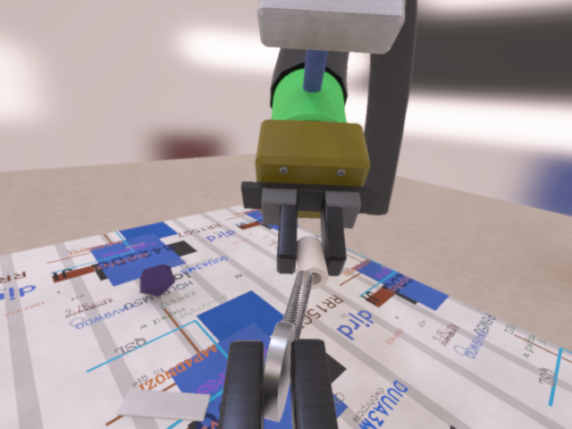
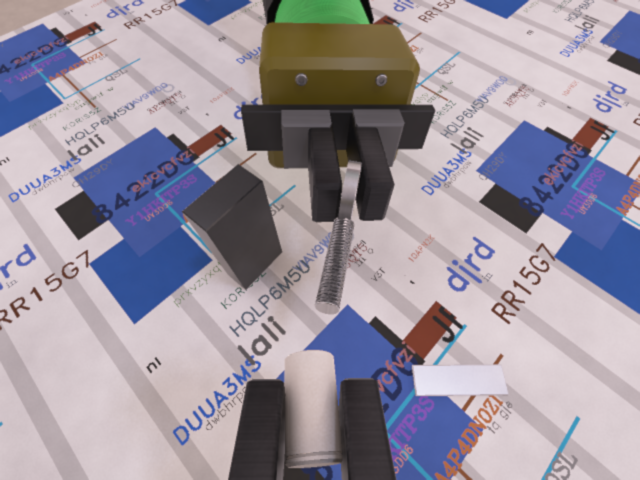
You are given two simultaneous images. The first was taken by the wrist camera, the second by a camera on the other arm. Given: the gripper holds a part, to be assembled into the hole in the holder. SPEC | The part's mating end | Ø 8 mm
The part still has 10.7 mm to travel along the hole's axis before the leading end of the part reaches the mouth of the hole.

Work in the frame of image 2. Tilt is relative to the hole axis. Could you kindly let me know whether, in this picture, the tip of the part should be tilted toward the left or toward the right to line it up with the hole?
The tip should be tilted toward the right.
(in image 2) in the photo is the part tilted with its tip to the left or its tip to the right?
left
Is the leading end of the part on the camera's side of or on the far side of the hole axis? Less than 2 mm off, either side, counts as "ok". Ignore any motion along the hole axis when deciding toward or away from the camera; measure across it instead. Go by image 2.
camera's side
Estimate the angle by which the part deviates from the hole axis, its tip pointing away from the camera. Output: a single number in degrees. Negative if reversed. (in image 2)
0
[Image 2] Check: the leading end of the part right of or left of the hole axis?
right
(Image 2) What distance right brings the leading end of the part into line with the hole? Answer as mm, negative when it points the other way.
-6.5
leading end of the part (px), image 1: (305, 276)
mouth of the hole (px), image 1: (313, 278)
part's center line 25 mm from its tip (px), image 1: (293, 319)
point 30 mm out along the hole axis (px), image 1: (321, 329)
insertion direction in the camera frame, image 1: [-0.03, -0.52, 0.86]
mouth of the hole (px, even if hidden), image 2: (309, 358)
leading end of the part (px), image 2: (326, 309)
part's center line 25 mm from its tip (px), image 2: (339, 244)
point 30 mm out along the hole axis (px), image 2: (304, 275)
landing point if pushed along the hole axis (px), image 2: (329, 343)
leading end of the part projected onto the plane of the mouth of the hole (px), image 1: (303, 261)
